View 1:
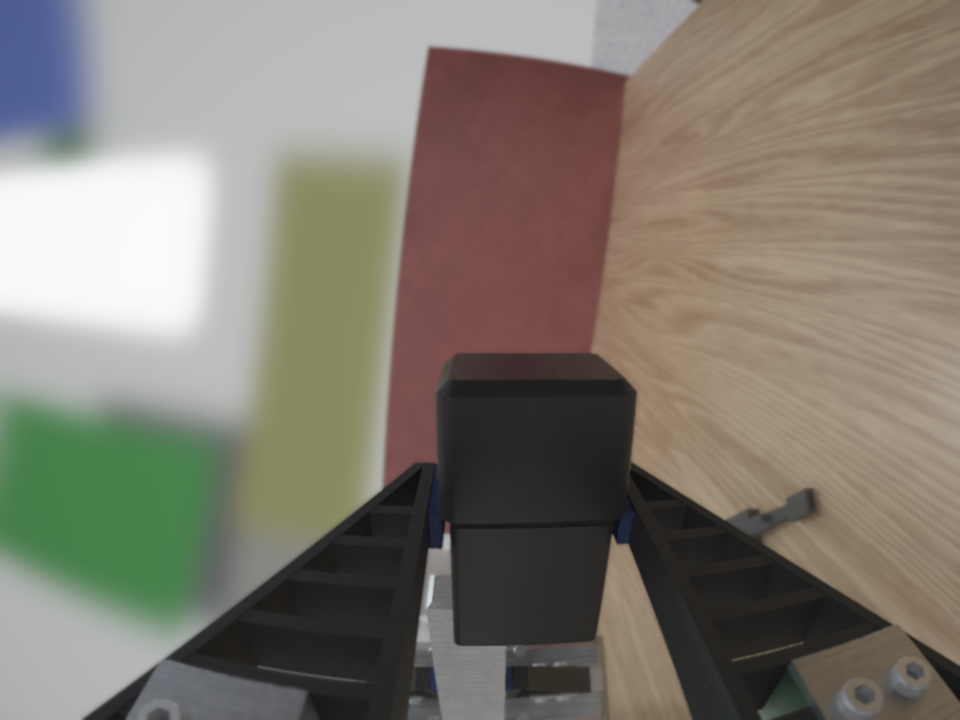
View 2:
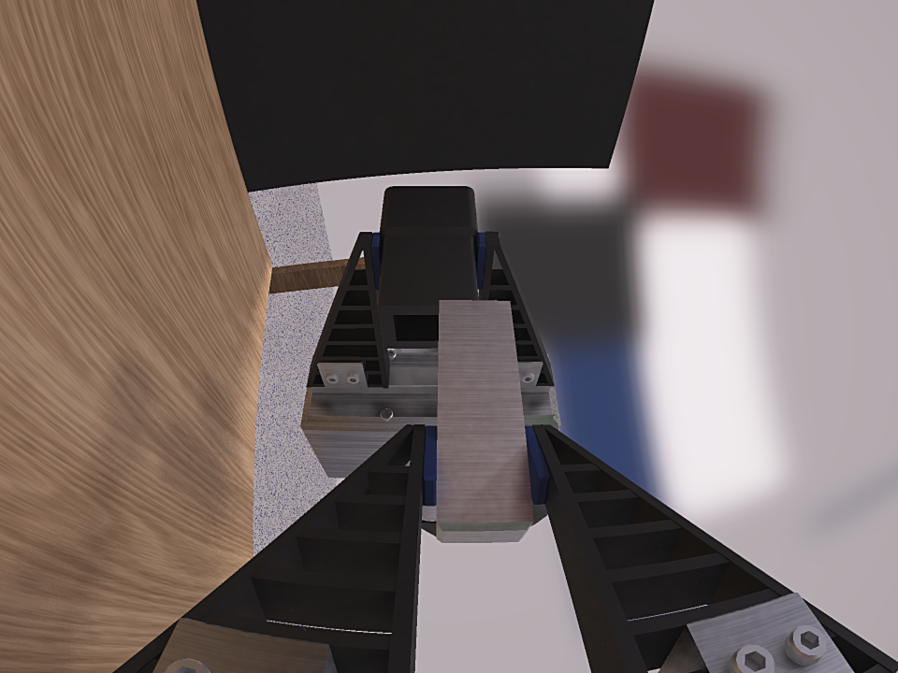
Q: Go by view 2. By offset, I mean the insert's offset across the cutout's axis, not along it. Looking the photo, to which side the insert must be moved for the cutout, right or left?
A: Left
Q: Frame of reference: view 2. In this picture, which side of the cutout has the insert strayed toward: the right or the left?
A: It has strayed toward the right.
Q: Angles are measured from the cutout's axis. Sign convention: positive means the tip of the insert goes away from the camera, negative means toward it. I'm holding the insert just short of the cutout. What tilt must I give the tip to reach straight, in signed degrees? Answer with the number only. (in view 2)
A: -6.4
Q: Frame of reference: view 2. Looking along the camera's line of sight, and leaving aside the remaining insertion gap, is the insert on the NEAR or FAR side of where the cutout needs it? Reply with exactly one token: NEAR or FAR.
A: NEAR
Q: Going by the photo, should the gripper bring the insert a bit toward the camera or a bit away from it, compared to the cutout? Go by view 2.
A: A bit away from the camera, 10.4 mm.
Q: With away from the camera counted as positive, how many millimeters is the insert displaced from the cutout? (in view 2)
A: -10.4 mm
